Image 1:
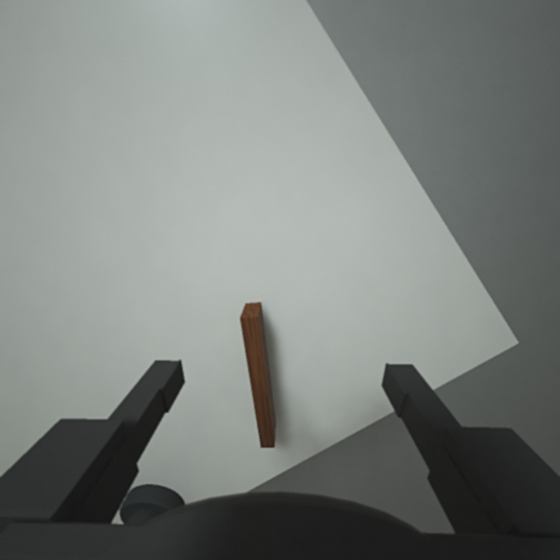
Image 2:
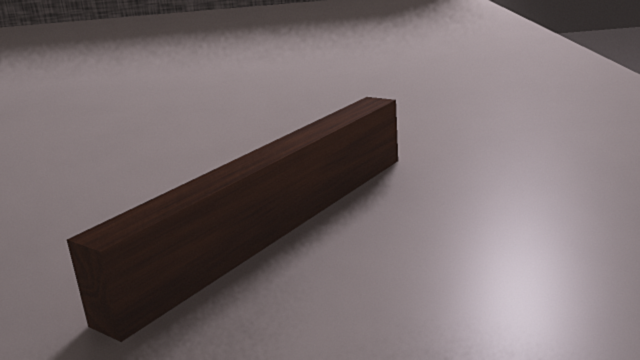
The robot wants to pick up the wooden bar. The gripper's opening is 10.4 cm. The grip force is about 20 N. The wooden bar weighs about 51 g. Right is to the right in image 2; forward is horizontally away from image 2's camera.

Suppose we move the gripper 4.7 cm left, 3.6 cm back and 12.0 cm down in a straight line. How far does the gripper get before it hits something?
About 12.4 cm
